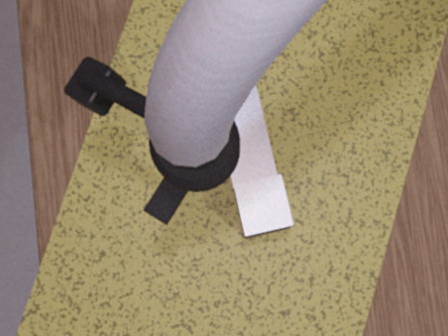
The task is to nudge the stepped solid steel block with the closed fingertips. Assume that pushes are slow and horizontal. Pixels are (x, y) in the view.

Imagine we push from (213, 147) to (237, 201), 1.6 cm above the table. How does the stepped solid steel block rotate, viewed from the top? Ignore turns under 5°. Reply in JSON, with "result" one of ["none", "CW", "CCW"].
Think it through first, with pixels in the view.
In the view, it goes mostly down.
The center of mass is at (256, 183).
The push's line passes left of the center of mass.
Pushing down, left of the center of mass, turns it counterclockwise.
Answer: {"result": "CCW"}
